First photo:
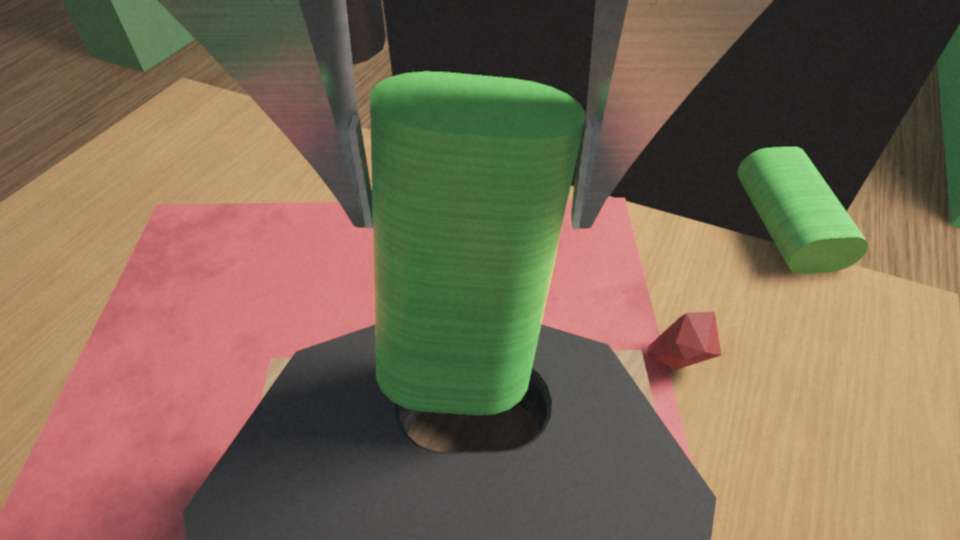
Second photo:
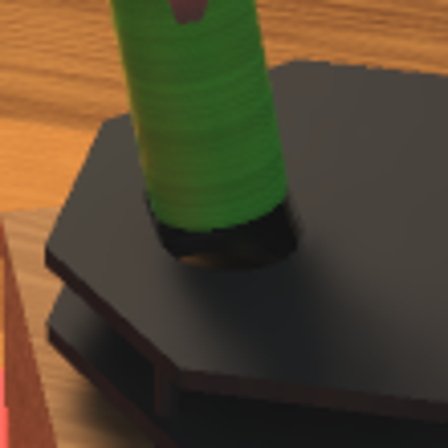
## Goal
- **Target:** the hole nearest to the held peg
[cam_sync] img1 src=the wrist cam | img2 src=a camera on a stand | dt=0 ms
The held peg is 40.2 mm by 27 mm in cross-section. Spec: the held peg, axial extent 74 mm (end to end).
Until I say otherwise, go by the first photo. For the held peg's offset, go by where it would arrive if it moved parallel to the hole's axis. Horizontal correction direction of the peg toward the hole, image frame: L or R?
R

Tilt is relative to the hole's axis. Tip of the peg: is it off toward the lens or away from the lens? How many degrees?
Toward the lens, 9°

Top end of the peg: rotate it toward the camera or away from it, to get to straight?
Toward

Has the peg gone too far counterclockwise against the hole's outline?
No

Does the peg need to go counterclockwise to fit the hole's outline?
Yes

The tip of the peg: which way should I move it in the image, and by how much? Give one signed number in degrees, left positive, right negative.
-6°

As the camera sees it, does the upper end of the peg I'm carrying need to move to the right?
No

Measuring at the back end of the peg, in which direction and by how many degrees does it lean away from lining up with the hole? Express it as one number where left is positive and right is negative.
-6°

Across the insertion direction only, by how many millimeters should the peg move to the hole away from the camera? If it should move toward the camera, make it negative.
-3.1 mm
